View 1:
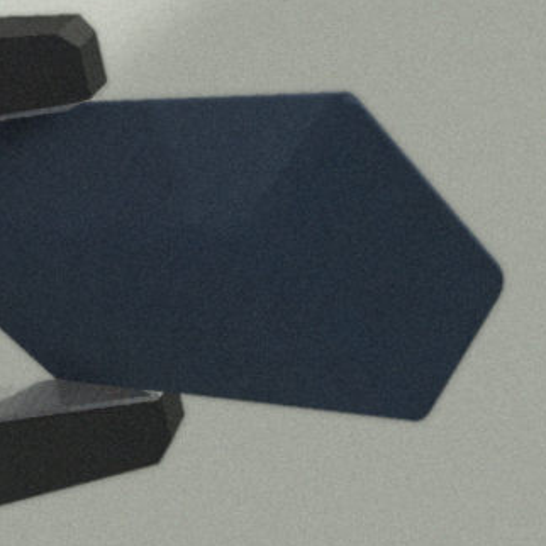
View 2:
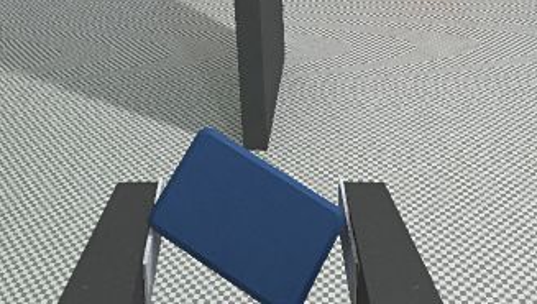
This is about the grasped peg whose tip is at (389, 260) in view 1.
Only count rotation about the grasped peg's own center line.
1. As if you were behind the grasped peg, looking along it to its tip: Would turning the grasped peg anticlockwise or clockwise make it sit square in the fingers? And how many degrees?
31° anticlockwise
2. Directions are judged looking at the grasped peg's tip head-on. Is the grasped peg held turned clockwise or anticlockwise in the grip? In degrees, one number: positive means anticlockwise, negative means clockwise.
31
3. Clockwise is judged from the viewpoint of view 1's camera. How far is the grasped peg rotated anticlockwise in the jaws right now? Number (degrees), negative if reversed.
31
